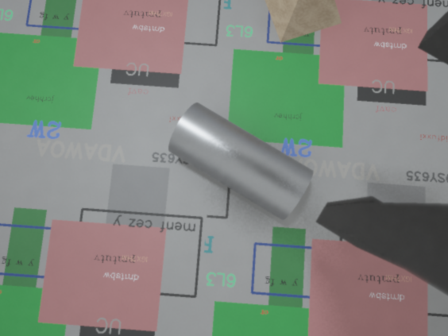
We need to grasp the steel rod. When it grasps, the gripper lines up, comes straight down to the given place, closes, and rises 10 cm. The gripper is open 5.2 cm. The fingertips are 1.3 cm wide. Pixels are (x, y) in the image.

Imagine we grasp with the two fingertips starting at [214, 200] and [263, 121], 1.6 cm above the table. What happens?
It's held firmly, and lifts cleanly.
